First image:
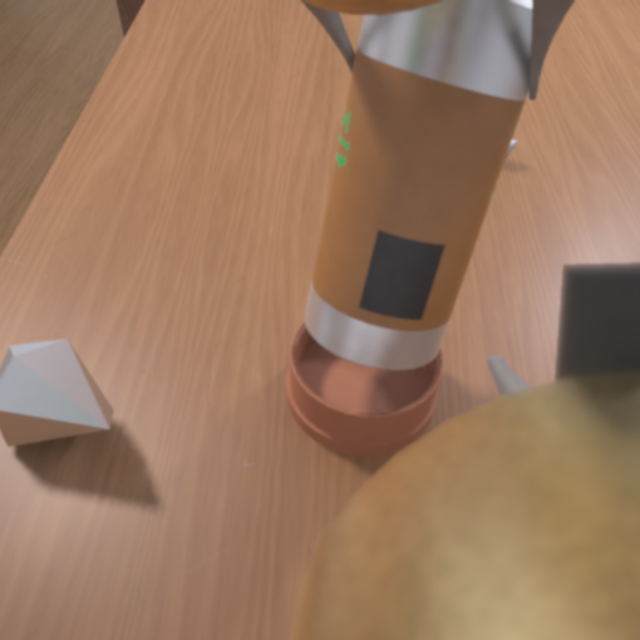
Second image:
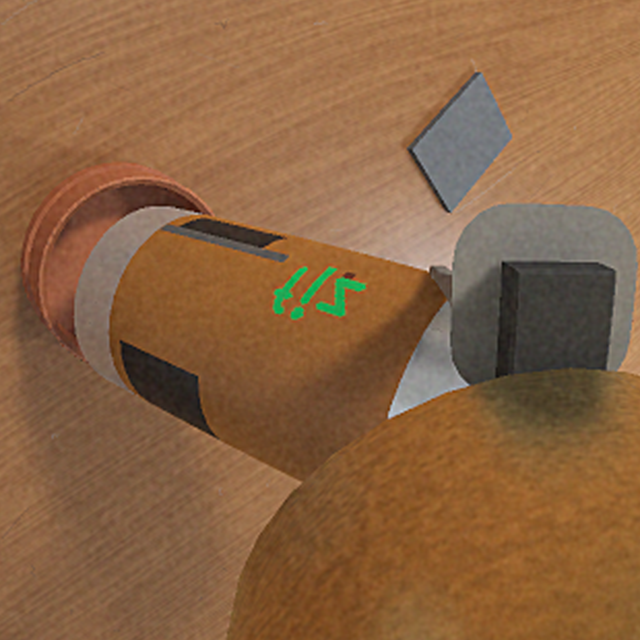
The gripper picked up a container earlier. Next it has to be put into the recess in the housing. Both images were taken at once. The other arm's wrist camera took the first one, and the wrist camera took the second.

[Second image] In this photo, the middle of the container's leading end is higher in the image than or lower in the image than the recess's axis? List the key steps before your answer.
Leading end at (146, 296), recess at (138, 277)
Gap along the axis ≈ 17.6 mm
Pushed straight in, it lands at (131, 282)
Its miss has a component of 3.1 px down in the image
Scale that way ≈ 2.47 px/mm
Offset = 3.1 / 2.47 = 1.3 mm
=> lower
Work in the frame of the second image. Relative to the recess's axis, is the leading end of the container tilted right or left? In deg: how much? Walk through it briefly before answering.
Leading end at (146, 296)
50 mm back along its center line: (251, 335)
If it were straight, that would be at (204, 347)
The difference has a component of 52.7 px right
At about 3.11 px/mm, that's 52.7 / 3.11 = 16.9 mm
Its rear end leans asin(16.9 / 50) = 20° that way, so its leading end points left
=> left, 20 degrees
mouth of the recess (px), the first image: (367, 352)
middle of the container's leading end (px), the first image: (372, 333)
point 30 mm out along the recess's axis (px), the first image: (373, 310)
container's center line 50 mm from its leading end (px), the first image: (398, 234)
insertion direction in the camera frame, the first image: [-0.13, 0.62, 0.78]
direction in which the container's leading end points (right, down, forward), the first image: [-0.25, 0.82, 0.52]
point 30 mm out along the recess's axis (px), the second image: (166, 301)
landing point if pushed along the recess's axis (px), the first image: (368, 357)
